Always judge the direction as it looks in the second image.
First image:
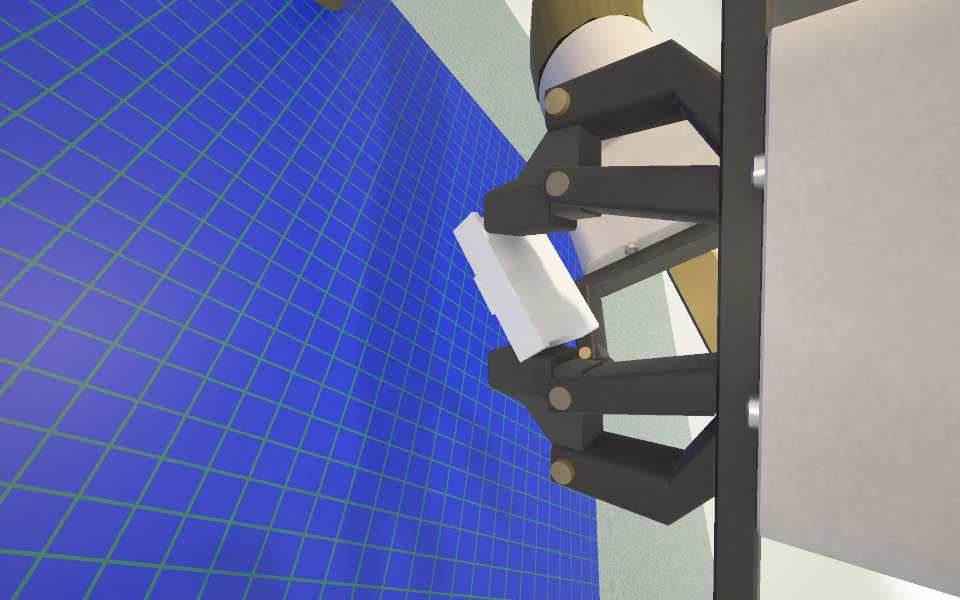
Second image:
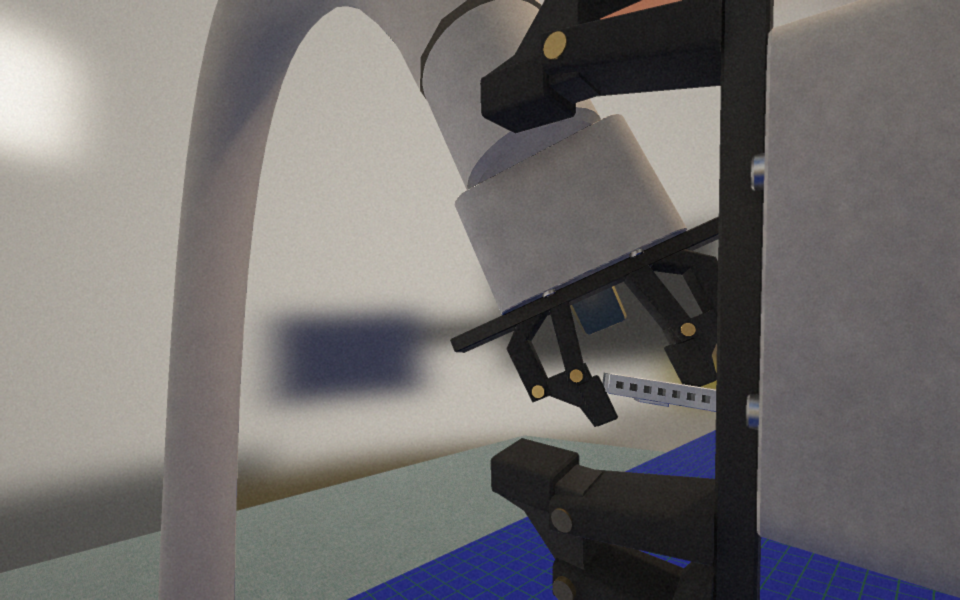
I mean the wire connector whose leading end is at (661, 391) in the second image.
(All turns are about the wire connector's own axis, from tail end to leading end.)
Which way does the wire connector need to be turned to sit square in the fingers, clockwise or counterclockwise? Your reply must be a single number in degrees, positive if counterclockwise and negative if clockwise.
+32
